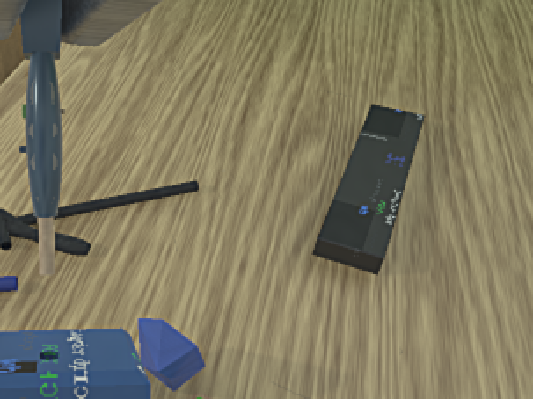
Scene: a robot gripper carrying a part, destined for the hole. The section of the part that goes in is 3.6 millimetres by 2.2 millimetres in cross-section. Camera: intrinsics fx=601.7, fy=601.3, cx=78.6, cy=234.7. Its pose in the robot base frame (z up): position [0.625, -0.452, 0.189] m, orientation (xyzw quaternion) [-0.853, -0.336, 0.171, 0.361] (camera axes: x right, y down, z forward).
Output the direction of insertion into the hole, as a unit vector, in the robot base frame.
[0.39, -0.43, -0.81]
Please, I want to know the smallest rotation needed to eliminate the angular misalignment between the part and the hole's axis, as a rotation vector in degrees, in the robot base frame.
[0, 0, 0]
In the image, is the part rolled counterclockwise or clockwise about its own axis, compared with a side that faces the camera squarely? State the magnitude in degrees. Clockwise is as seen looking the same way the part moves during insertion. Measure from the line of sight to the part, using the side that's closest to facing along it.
Hard to tell from this view: somewhere between 24° clockwise and 9° counterclockwise. A closer look or another angle would help.
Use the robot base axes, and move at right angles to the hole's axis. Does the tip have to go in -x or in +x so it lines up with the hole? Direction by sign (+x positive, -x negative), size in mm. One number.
0.1
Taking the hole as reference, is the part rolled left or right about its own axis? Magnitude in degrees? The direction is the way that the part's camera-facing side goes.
Hard to tell from this view: probably between 8° left and 24° right. A closer look or another angle would help.
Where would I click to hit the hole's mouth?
(49, 355)
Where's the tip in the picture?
(47, 272)
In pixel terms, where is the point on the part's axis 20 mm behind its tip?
(43, 128)
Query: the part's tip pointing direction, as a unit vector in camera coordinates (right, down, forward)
[0.02, 0.99, 0.13]
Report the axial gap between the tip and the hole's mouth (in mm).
11.9
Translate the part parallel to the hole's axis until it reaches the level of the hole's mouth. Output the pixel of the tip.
(49, 354)
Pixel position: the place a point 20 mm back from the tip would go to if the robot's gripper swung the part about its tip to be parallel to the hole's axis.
(43, 128)
